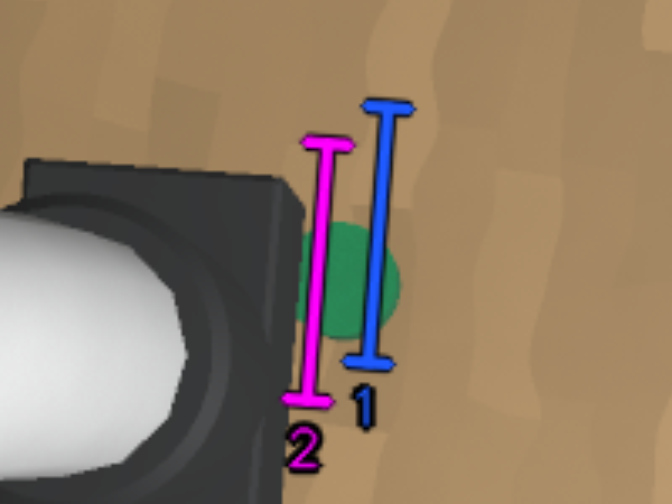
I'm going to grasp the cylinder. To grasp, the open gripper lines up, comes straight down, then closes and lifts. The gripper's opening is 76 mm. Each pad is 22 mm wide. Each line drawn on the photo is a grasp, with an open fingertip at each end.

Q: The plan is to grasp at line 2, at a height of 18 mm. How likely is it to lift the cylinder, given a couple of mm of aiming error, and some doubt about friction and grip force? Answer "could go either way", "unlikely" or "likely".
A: likely
